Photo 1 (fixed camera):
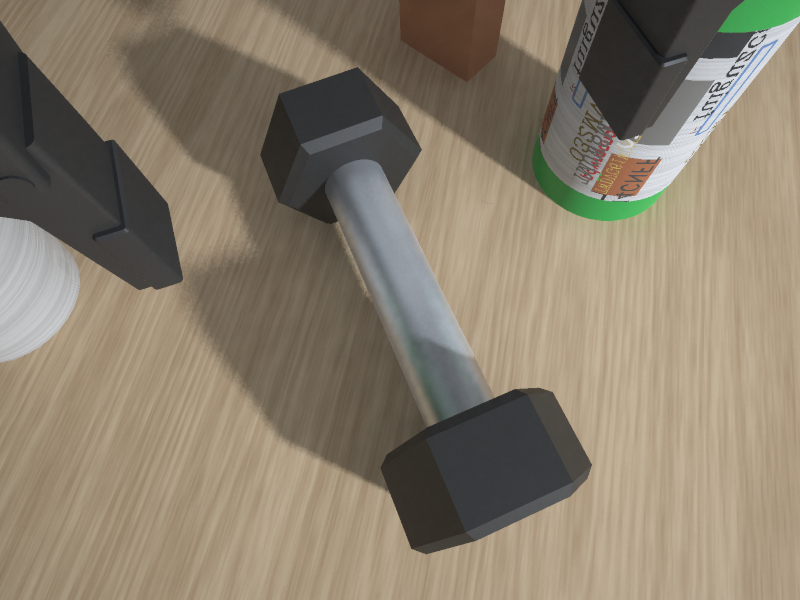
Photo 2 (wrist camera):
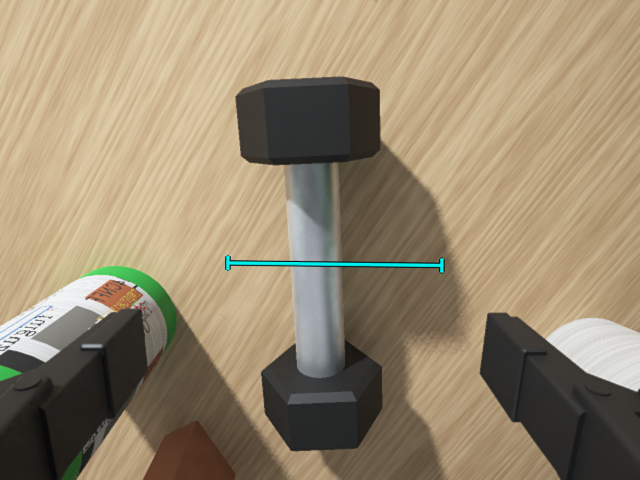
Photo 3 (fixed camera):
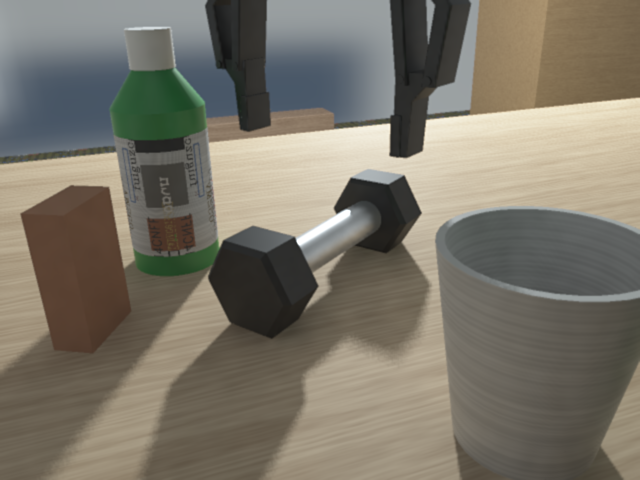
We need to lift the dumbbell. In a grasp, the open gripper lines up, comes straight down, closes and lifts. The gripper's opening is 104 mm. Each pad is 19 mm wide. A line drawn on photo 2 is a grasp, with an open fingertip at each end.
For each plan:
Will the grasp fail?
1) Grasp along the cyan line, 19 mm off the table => No
